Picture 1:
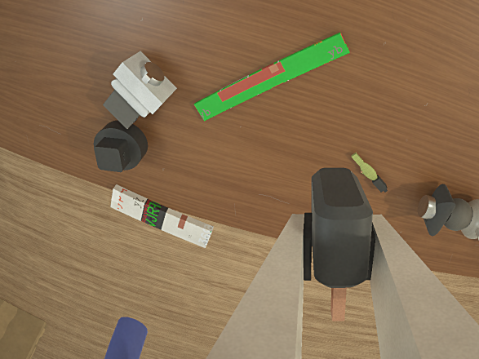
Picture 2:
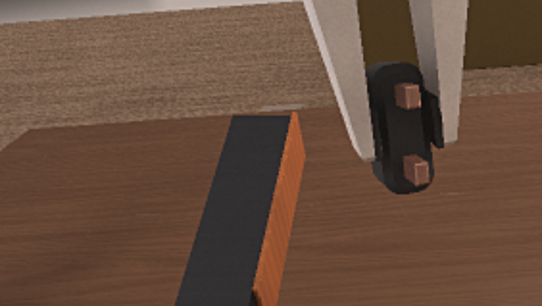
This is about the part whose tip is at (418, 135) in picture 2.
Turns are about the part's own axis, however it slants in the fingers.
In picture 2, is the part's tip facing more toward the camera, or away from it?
Toward
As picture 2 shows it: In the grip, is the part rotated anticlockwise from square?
No
